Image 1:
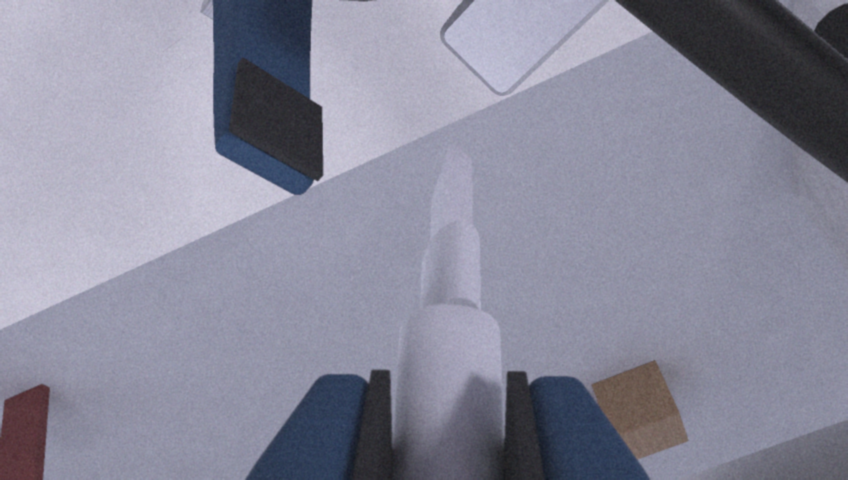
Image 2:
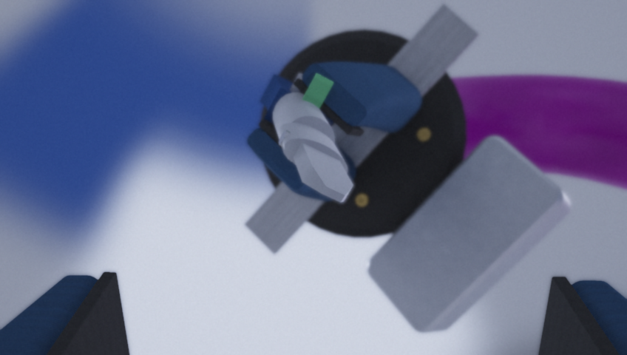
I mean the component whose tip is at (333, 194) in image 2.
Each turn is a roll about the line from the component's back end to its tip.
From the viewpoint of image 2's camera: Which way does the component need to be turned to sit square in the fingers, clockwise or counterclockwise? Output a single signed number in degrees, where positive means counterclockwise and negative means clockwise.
-13

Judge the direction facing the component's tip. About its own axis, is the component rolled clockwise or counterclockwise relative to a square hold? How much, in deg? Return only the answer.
13° counterclockwise

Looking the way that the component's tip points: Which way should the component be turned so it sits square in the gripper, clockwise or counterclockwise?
counterclockwise
